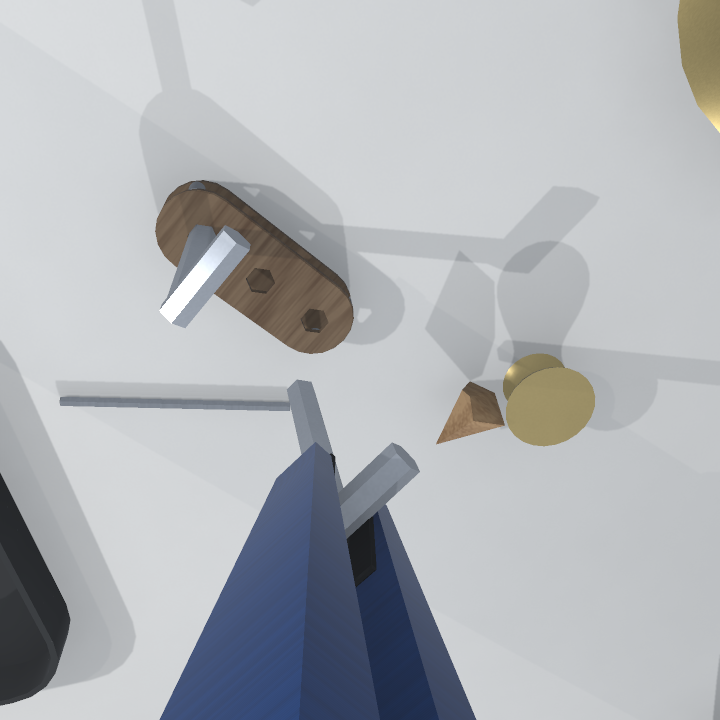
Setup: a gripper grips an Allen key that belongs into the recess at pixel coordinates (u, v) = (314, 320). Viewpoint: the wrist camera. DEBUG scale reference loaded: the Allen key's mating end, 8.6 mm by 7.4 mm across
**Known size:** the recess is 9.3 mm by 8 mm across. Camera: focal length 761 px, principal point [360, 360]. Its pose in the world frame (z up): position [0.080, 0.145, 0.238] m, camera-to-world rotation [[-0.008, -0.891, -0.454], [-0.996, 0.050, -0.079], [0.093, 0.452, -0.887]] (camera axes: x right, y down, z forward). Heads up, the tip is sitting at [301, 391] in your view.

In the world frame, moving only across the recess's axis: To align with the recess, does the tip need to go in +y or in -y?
-y
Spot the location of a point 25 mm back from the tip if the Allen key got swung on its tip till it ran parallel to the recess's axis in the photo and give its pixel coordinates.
[303, 438]
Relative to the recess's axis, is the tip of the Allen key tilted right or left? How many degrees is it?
left, 6°
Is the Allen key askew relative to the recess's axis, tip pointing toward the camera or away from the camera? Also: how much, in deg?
away, 1°
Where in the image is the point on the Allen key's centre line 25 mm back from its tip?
[312, 436]
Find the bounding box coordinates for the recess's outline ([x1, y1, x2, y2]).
[301, 308, 328, 332]
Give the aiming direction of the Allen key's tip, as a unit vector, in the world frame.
[-0.02, 0.10, -0.99]
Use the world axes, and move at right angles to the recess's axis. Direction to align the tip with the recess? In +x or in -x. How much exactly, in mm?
+x, 7.1 mm
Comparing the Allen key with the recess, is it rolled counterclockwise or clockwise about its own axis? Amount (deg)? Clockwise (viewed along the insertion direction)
clockwise, 5°
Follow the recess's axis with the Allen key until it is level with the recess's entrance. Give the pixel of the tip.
[298, 341]
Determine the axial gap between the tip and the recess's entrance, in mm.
33.3 mm
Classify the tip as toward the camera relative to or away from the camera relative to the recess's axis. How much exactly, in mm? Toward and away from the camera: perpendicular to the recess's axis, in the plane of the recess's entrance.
away, 6.9 mm
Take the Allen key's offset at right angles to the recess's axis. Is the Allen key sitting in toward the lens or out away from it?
out
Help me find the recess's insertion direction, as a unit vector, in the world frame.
[0.00, 0.00, -1.00]
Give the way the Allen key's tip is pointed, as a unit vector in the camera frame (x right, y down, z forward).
[-0.19, -0.43, 0.88]
